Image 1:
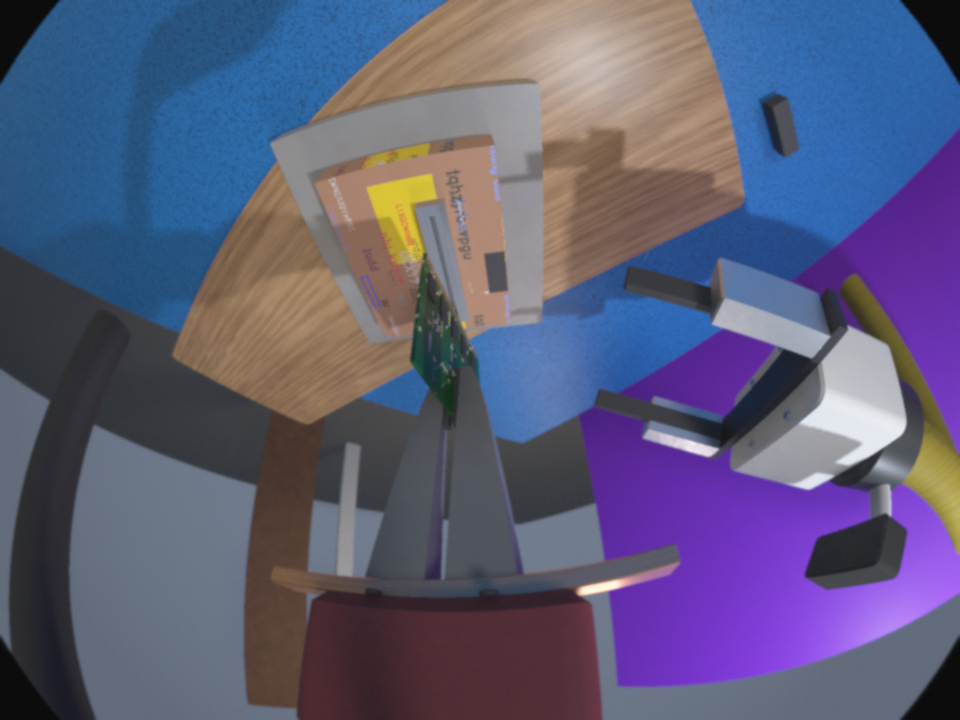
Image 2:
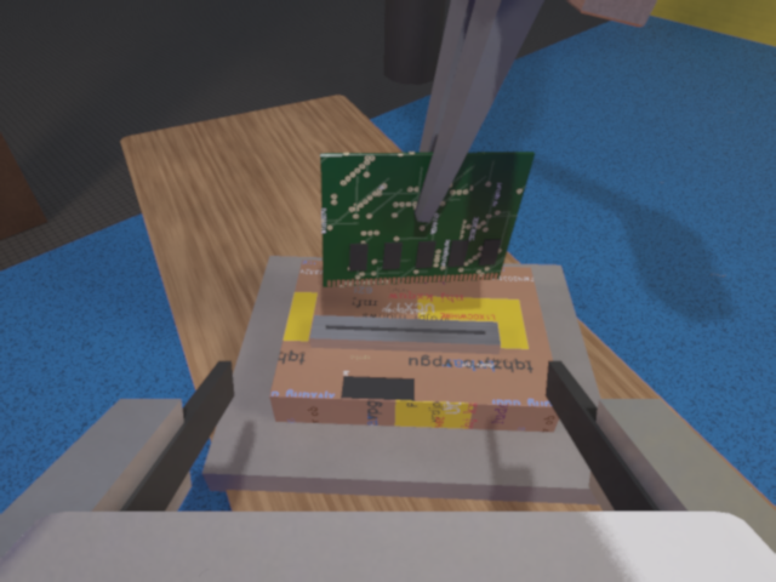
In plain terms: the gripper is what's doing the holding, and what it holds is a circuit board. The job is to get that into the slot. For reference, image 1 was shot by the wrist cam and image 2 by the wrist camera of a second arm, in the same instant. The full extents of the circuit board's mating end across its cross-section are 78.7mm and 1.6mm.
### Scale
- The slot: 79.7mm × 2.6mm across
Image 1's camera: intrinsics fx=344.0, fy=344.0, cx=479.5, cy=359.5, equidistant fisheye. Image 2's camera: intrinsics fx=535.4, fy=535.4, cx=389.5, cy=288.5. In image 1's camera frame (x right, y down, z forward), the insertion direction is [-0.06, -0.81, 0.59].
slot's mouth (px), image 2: (405, 329)
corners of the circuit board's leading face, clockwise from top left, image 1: (424, 256), (427, 255), (477, 355), (474, 356)

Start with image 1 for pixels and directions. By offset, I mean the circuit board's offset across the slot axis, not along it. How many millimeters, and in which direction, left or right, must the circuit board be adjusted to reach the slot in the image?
5.0 mm, left

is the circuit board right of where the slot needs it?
yes
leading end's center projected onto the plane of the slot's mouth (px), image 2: (409, 338)

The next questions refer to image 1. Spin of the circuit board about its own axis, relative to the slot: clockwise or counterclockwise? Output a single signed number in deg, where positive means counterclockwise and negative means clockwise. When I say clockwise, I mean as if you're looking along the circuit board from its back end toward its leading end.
10.3
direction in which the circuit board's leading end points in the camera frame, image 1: [-0.05, -0.77, 0.63]
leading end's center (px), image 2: (412, 282)
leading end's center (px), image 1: (454, 312)
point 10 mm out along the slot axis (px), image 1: (445, 282)
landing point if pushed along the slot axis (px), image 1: (454, 268)
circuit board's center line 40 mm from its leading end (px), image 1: (454, 373)
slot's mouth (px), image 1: (445, 272)
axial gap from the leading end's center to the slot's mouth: 3.70 cm

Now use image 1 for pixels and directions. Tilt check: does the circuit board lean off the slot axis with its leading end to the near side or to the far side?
far side

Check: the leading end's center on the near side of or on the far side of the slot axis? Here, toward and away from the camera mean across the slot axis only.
near side

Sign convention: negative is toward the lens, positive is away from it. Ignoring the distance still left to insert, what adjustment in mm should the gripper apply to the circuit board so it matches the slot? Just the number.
3.2
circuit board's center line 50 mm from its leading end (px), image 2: (426, 184)

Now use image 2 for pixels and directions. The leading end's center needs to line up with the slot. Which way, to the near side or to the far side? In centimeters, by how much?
far side, 0.54 cm

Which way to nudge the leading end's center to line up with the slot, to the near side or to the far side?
far side
